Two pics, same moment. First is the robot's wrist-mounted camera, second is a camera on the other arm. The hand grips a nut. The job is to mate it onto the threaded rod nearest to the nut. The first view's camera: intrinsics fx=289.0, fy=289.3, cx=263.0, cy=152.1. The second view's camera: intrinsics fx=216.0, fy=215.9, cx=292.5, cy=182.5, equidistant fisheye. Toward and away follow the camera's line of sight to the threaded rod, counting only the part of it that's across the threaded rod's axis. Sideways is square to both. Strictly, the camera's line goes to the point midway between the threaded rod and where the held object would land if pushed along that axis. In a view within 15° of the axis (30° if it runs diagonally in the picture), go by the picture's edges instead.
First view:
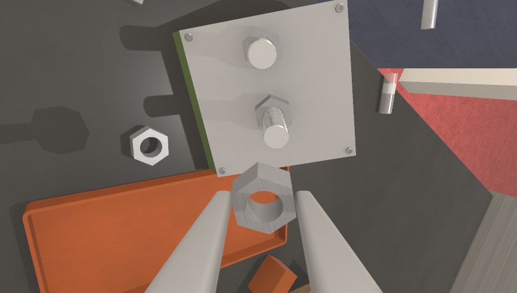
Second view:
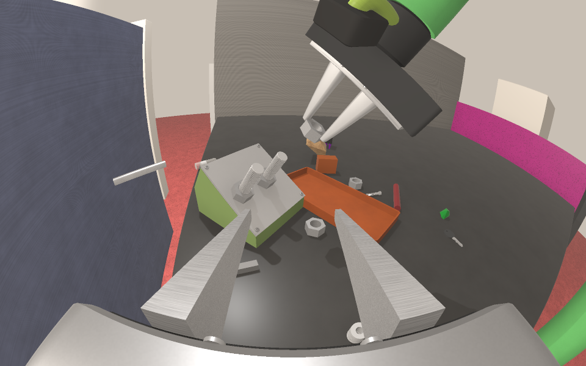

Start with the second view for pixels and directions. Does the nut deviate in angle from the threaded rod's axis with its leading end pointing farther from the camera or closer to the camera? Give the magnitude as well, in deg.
closer, 3°
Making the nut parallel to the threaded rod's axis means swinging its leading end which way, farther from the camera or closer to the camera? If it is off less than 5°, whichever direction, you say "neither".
neither
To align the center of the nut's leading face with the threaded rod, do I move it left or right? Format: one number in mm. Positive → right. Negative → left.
-10.2
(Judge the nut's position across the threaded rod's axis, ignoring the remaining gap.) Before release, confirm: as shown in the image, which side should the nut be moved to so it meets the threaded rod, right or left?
Left
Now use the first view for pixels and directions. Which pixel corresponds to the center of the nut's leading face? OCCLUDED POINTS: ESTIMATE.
(264, 189)
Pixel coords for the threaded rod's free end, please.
(276, 137)
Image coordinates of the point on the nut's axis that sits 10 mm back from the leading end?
(263, 202)
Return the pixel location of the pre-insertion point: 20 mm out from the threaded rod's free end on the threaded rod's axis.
(277, 150)
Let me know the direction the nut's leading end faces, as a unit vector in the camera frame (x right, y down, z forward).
[0.01, -0.44, 0.90]
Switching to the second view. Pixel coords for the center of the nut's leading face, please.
(309, 134)
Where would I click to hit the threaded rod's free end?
(282, 155)
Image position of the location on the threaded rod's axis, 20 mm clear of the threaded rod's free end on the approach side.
(290, 145)
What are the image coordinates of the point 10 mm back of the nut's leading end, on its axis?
(315, 128)
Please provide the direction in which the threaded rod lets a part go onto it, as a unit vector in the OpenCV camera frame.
[-0.51, 0.55, 0.66]
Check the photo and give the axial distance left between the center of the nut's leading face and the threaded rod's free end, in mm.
47.0 mm
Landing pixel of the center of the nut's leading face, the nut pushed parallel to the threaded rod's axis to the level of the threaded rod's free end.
(289, 159)
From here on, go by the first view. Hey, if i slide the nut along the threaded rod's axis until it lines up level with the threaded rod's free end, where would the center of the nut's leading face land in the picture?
(263, 150)
